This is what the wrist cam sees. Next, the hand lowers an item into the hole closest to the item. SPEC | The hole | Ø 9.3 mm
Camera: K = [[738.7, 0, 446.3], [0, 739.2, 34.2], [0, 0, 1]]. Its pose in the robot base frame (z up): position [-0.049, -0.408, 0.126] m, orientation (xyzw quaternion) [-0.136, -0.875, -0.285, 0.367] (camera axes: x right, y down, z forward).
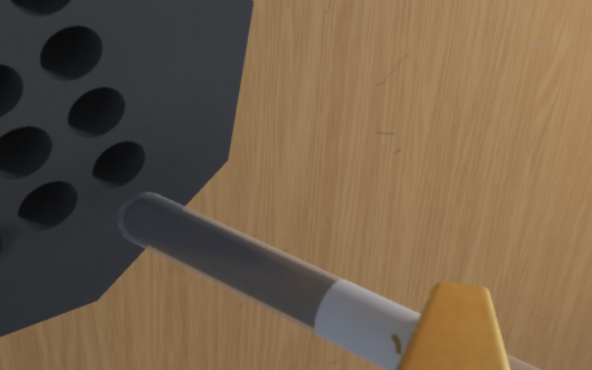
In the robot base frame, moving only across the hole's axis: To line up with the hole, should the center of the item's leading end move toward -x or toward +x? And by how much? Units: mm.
3.3 mm -x
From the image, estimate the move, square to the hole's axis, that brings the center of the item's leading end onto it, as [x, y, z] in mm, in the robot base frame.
[-3.3, -1.9, 0.0]
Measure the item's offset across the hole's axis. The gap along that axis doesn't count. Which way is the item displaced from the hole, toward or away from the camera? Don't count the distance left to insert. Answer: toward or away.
away
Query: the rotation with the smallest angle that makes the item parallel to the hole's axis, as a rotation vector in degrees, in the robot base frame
[-1, 16, 0]
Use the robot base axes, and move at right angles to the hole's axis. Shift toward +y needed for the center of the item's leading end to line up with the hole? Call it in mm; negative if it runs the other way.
-1.9
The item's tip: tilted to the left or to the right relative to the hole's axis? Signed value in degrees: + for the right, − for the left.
-16
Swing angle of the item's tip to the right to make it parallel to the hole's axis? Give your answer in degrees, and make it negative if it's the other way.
16
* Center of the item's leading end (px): (127, 209)
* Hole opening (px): (119, 165)
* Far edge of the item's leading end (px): (132, 214)
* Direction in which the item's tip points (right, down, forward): [-0.88, -0.25, 0.40]
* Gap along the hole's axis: 8.4 mm
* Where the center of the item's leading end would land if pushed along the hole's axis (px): (104, 183)
